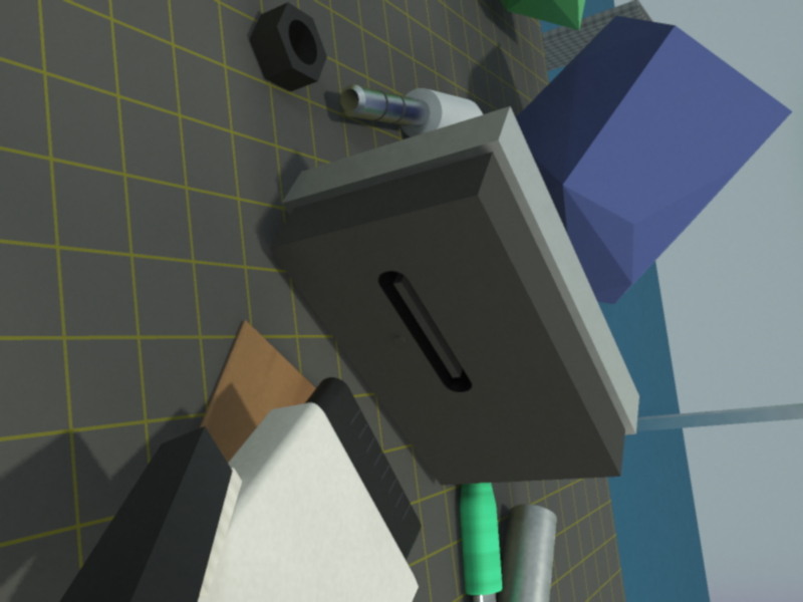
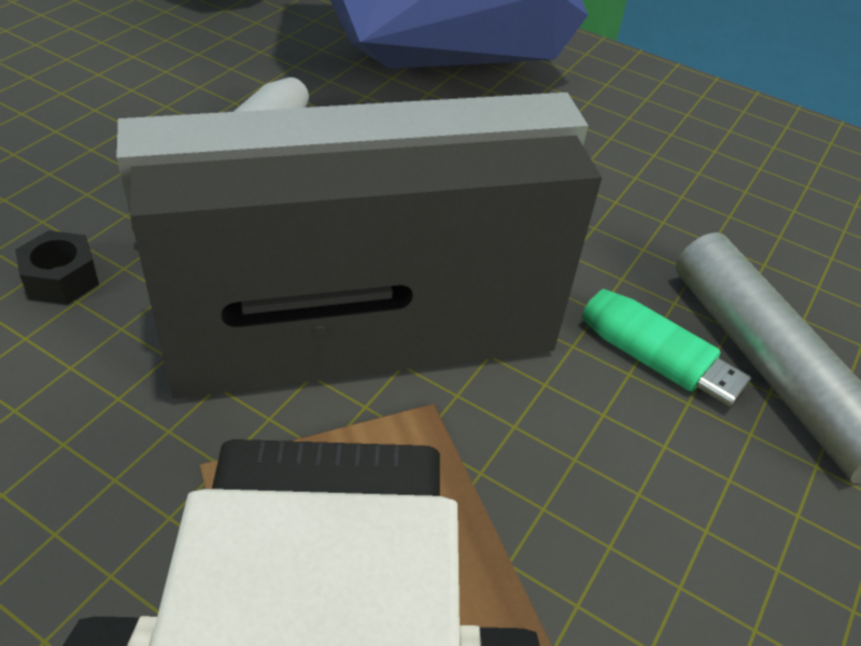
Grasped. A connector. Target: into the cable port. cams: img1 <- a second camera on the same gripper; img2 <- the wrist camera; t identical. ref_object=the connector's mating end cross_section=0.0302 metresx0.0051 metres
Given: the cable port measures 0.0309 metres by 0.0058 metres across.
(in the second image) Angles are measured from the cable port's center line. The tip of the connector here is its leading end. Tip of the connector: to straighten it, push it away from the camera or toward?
Toward
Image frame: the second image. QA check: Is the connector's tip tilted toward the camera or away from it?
The tip is tilted 3° away from the camera.
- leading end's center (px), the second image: [331, 452]
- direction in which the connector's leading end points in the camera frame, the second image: [0.01, -0.71, 0.71]
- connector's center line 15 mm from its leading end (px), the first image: [330, 529]
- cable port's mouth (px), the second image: [319, 306]
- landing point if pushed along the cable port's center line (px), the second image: [305, 308]
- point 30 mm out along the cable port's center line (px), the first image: [377, 476]
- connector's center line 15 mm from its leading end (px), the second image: [320, 549]
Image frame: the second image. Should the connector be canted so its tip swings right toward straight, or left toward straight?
Left
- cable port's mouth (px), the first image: [427, 335]
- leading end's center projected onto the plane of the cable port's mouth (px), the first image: [420, 326]
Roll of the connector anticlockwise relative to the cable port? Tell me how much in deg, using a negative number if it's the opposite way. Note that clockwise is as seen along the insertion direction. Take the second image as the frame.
2
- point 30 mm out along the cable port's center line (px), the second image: [349, 459]
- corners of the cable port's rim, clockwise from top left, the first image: [372, 275], [401, 268], [476, 390], [449, 393]
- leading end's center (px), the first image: [372, 457]
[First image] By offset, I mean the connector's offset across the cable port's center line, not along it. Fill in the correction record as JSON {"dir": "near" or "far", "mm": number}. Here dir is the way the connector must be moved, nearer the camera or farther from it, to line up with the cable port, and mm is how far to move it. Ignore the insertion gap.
{"dir": "far", "mm": 1.6}
